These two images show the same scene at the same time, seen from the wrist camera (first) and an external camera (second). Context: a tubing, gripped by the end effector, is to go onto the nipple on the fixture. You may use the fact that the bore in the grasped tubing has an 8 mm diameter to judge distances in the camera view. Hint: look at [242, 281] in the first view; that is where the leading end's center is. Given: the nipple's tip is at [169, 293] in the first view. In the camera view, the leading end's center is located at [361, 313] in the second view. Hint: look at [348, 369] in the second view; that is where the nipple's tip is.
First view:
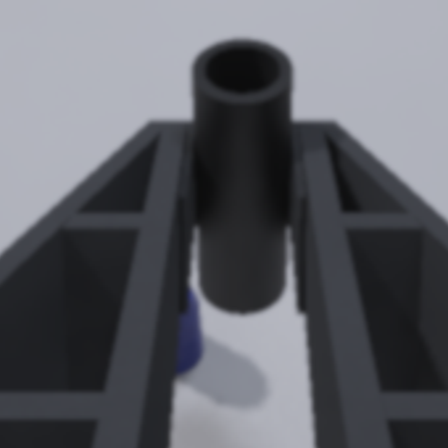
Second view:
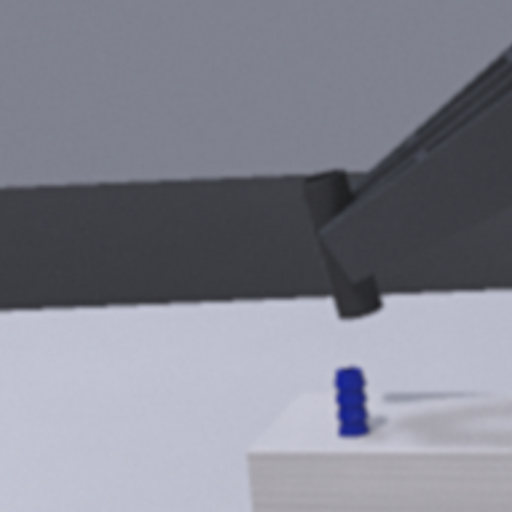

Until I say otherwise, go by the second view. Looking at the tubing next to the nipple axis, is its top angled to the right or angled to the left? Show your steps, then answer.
Leading end at [361, 313]
30 mm back along its center line: [324, 183]
If it were straight, that would be at [351, 179]
The difference has a component of 27.3 px to the left
At about 4.6 px/mm, that's 27.3 / 4.6 = 5.9 mm
Its top leans asin(5.9 / 30) = 11° that way, so its leading end points to the right
=> left

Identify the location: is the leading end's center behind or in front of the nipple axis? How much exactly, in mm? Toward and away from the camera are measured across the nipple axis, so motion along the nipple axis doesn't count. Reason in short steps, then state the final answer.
The second view: leading end at [361, 313], nipple at [348, 369]
The first view: leading end at [242, 281], nipple at [169, 293]
Let g be the gap along the axis, d the offset away from the second view's camera, and s the offset to the right in the second view
s ≈ 3.8 mm
In the second view it looks 12.4 mm out along the axis: 0.97 g + 0.26 d = 12.4
In the first view it looks 8.7 mm across the axis (right is positive): 0.98 d - 0.21 s = 8.7
Solving: g = 10.2 mm, d = 9.7 mm
=> behind, 9.7 mm
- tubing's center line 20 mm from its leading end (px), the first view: [242, 153]
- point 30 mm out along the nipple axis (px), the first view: [151, 151]
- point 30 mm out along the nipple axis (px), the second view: [337, 235]
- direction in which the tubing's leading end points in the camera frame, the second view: [0.24, 0.91, 0.35]
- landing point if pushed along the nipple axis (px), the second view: [365, 357]
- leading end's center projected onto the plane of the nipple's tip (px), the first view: [244, 324]

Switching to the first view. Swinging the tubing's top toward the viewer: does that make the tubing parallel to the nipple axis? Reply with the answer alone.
yes

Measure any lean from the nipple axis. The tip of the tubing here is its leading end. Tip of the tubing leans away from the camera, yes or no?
No
